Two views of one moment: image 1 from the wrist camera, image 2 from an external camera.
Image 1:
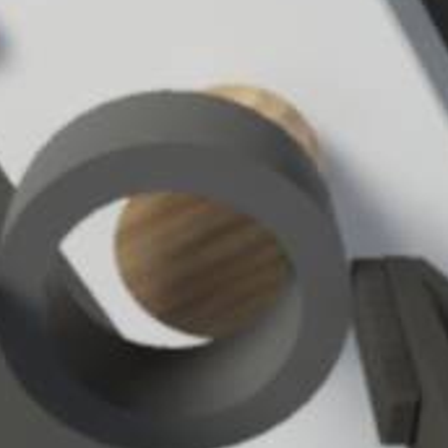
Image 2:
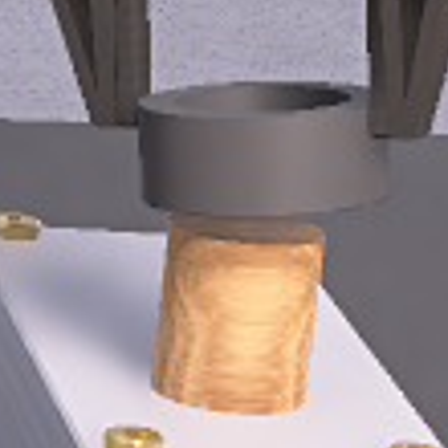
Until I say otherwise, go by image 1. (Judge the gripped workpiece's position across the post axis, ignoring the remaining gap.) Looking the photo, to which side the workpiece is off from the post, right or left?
Left
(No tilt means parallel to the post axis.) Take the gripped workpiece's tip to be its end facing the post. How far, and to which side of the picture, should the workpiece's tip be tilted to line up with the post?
8° to the right
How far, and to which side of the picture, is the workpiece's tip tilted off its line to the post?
8° to the left
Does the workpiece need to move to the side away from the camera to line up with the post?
Yes
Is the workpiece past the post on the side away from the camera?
No
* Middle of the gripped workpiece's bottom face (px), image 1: (172, 245)
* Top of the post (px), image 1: (211, 254)
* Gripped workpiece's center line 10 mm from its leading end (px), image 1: (172, 306)
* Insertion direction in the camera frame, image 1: [0.14, -0.51, 0.85]
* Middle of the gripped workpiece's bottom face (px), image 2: (264, 197)
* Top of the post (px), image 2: (247, 226)
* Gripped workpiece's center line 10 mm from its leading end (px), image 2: (262, 106)
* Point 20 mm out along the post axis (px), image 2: (268, 48)
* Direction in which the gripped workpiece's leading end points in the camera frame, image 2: [0.03, 0.98, 0.21]
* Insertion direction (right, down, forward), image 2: [-0.11, 0.96, 0.27]
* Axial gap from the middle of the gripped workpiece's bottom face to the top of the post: 4.3 mm
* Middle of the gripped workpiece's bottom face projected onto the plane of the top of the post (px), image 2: (260, 235)
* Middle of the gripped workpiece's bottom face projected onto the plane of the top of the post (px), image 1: (180, 222)
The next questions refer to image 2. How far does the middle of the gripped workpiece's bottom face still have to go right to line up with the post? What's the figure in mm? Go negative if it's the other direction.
-1.5
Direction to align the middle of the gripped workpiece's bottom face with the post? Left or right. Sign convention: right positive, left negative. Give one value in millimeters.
-1.5
